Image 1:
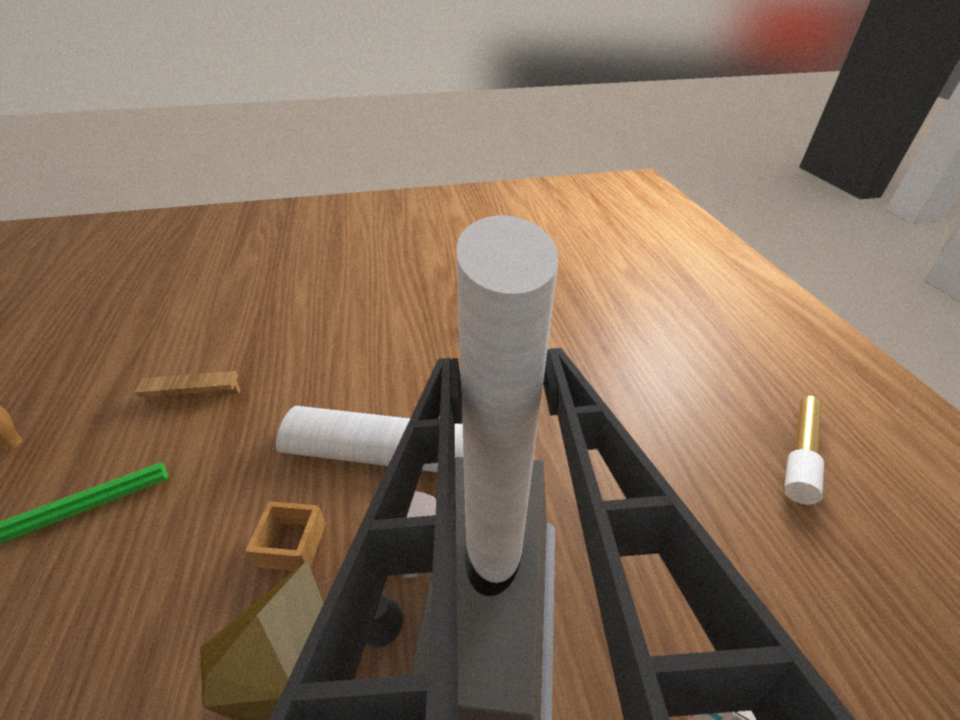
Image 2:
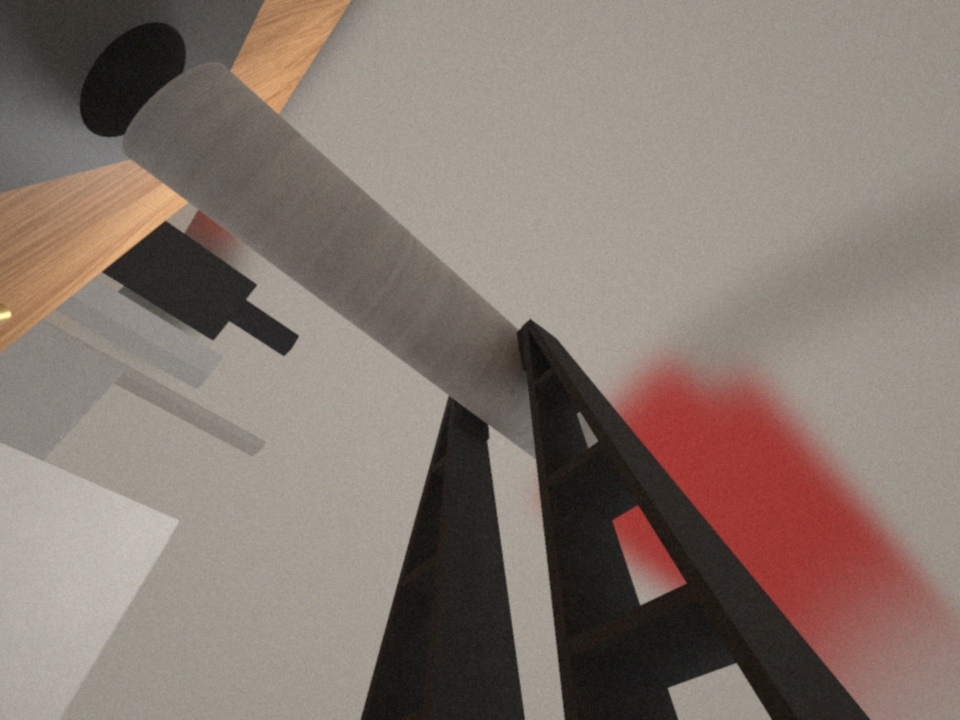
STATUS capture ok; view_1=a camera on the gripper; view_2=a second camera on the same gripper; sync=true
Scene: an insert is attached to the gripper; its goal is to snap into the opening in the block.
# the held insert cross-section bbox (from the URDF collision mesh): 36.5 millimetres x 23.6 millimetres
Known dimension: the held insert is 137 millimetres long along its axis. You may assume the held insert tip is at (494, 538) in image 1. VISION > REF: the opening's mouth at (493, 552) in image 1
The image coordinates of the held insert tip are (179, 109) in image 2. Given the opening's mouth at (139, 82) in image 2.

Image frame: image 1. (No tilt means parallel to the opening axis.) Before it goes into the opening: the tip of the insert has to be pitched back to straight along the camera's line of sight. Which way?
Toward the lens

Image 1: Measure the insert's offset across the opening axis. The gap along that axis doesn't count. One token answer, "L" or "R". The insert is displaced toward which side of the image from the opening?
R

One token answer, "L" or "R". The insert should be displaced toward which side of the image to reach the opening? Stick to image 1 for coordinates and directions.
L

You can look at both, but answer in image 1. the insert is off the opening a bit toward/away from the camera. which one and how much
away, 2 mm

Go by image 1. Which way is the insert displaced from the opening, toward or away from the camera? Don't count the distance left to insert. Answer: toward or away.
away
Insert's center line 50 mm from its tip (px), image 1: (497, 468)
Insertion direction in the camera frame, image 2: [-0.78, -0.49, -0.39]
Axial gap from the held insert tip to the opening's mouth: 7 mm
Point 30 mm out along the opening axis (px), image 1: (485, 514)

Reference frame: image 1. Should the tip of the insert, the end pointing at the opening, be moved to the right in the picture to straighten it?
Yes
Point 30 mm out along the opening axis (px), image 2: (284, 180)

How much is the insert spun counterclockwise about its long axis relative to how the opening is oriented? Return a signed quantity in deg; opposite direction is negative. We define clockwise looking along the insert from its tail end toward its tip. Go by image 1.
10.2

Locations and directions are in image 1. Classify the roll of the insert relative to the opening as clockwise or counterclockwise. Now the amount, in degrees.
Counterclockwise, 10.2 degrees
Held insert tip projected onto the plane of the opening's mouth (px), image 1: (495, 547)
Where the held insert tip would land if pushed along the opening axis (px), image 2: (144, 85)
